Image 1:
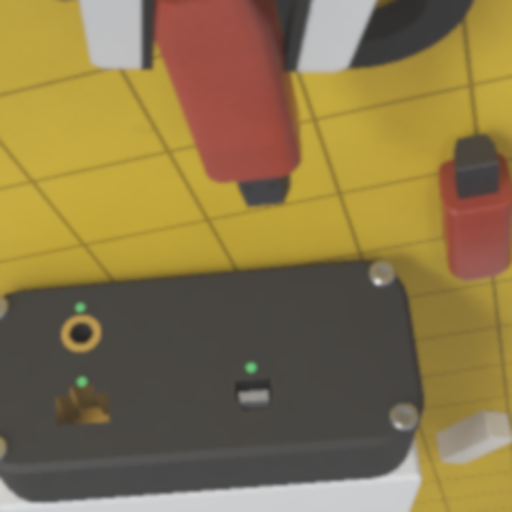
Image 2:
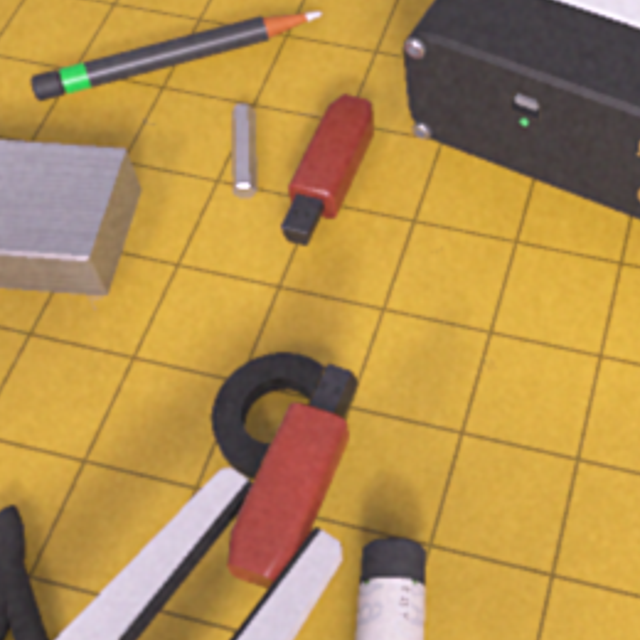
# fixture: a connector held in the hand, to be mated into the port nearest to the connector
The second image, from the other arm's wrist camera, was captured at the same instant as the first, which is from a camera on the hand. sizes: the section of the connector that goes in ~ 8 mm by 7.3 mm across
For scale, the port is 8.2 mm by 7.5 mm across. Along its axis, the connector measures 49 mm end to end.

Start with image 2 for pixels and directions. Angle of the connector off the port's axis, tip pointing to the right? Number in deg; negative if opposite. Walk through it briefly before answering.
Tip at (341, 373)
30 mm back along its center line: (287, 494)
If it were straight, that would be at (270, 486)
The difference has a component of 18.5 px to the right
At about 4.68 px/mm, that's 18.5 / 4.68 = 4.0 mm
Its back end leans asin(4.0 / 30) = 8° that way, so its tip points to the left
=> -8
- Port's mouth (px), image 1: (253, 395)
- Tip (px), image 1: (265, 185)
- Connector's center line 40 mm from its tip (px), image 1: (215, 16)
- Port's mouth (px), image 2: (525, 105)
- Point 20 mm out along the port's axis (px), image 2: (492, 159)
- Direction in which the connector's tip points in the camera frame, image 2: [0.31, -0.77, 0.56]
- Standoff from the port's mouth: 90.2 mm
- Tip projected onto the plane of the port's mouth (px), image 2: (511, 100)
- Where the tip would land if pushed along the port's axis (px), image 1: (271, 394)
